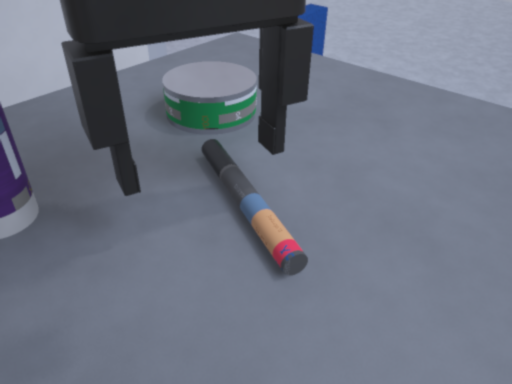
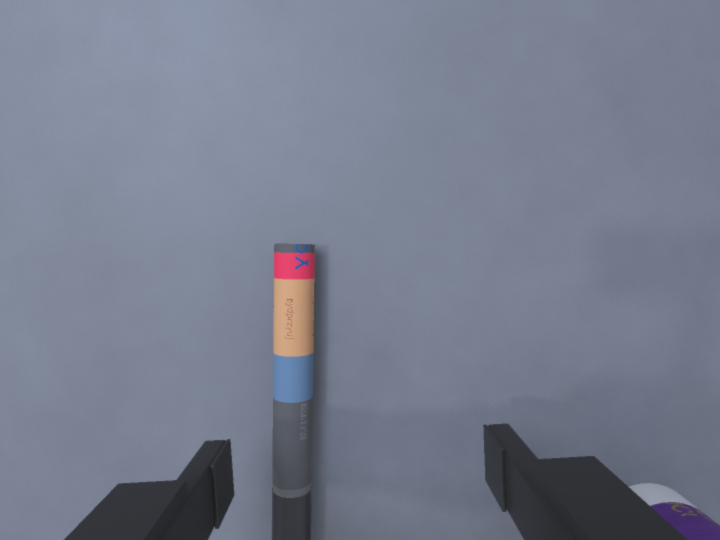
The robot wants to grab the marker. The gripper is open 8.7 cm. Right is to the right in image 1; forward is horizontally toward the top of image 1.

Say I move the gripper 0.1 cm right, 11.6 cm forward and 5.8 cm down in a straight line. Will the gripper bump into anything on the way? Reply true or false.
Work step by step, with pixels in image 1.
Path of the gripper's tip: (204, 164) to (221, 148)
Height above the table: 3.8 cm to -1.9 cm
After 8.6 cm, a finger hits the table at (160, 160).
Answer: true
